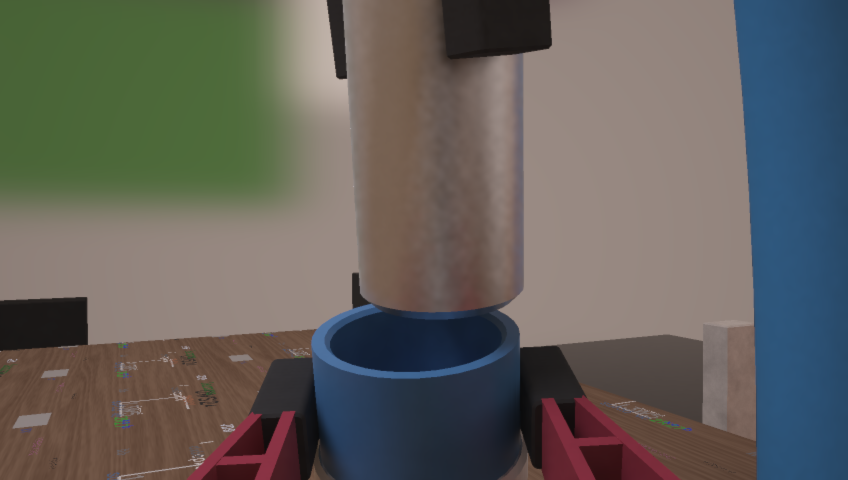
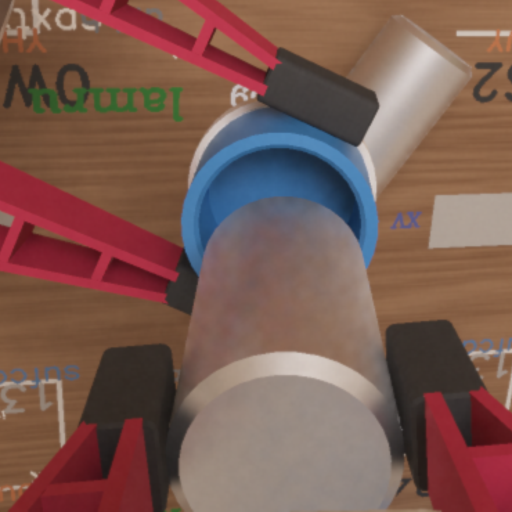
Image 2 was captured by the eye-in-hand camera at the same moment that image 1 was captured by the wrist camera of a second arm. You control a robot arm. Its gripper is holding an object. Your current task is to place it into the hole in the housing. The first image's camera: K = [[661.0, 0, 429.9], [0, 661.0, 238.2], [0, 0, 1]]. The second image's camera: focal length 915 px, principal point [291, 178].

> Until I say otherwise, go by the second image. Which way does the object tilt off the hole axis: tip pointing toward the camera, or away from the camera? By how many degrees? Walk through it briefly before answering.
If it were straight, the object would be seen about 23° from end-on
It's seen about 24° from end-on
Its back end leans 24 - 23 = 1° away from the camera, so its tip points toward the camera
Final answer: 1° toward
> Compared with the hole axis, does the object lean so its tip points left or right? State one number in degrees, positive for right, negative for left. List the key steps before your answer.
Tip at [283, 268]
50 mm back along its center line: [284, 411]
If it were straight, that would be at [276, 407]
The difference has a component of 8.6 px right
At about 7.08 px/mm, that's 8.6 / 7.08 = 1.2 mm
Its back end leans asin(1.2 / 50) = 1° that way, so its tip points left
Final answer: -1
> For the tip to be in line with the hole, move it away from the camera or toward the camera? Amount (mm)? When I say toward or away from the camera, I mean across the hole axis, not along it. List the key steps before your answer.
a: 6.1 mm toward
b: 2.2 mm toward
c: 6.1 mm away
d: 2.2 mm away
The second image: tip at [283, 268], hole at [279, 227]
The first image: tip at [442, 295], hole at [415, 332]
Let g be the gap along the axis, d the offset away from the second image's camera, and s the offset to the right in the second image
s ≈ 1.1 mm
In the second image it looks 7.8 mm out along the axis: 0.35 g + 0.94 d - 0.01 s = 7.8
In the first image it looks 6.7 mm out along the axis: 0.93 g + 0.14 d + 0.35 s = 6.7
Solving: g = 5.9 mm, d = 6.1 mm
Final answer: a
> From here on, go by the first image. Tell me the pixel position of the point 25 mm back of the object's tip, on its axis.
[437, 164]
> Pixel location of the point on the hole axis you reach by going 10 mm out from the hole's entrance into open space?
[413, 281]
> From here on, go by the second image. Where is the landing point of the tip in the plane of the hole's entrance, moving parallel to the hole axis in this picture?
[283, 257]
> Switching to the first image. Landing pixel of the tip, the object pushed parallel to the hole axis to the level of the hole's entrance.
[442, 324]
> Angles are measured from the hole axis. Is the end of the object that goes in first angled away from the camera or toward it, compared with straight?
toward
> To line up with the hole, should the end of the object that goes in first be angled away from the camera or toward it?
away
